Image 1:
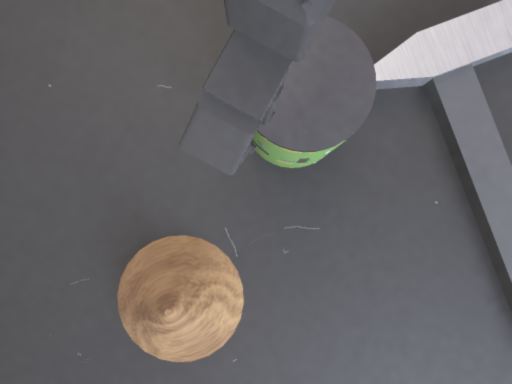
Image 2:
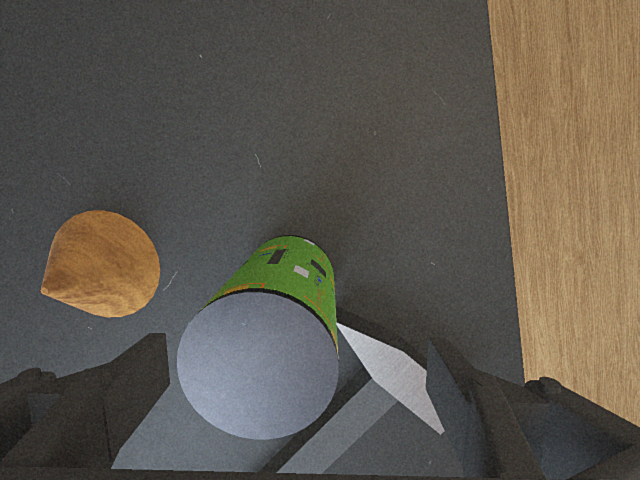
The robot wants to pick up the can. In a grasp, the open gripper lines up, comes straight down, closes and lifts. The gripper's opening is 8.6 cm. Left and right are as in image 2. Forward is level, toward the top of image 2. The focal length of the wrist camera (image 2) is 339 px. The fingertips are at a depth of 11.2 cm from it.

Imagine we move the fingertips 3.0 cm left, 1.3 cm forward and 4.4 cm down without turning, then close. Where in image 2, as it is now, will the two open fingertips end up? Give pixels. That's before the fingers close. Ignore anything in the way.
(145, 279) and (334, 282)

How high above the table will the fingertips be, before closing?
10.0 cm

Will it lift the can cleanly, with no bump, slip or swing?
No

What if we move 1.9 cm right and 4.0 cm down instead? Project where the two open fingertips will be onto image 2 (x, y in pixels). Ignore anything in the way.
(251, 311) and (444, 314)

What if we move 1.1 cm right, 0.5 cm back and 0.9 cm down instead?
(209, 359) and (449, 364)

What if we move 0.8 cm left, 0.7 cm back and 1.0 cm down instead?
(159, 361) and (394, 365)
